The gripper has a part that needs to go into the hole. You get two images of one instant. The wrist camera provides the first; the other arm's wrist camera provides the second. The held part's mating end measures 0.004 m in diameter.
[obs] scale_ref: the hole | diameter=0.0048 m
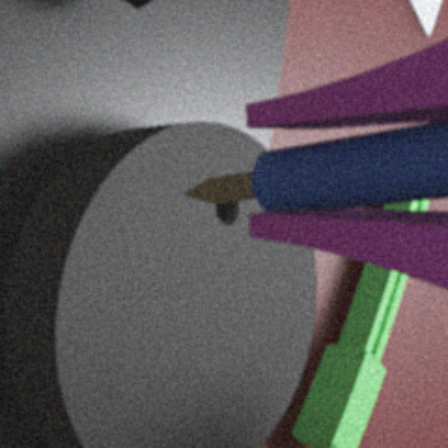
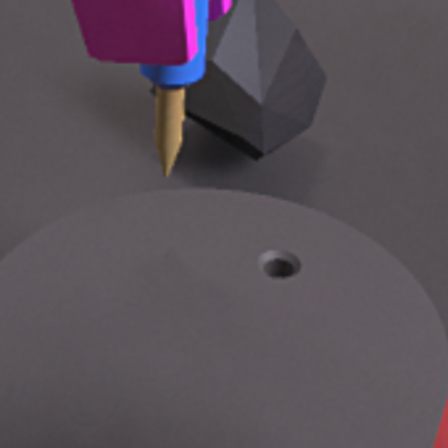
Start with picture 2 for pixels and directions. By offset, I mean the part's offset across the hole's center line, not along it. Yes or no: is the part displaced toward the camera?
No
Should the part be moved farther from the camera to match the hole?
No
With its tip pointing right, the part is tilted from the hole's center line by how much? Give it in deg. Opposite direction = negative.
-2
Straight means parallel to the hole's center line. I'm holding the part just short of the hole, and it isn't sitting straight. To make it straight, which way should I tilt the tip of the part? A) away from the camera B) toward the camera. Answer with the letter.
A
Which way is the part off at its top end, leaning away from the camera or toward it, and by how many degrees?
Away from the camera, 5°
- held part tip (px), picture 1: (185, 194)
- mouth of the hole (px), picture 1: (227, 207)
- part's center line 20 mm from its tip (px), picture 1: (288, 180)
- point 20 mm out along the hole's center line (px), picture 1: (318, 209)
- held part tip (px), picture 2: (165, 175)
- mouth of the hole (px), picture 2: (279, 264)
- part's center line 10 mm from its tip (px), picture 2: (169, 116)
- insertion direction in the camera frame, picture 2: [-0.04, 0.70, 0.71]
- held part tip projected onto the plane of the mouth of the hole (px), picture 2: (165, 220)
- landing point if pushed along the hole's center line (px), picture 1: (148, 194)
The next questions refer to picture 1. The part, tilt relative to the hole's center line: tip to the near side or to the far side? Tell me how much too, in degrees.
0°
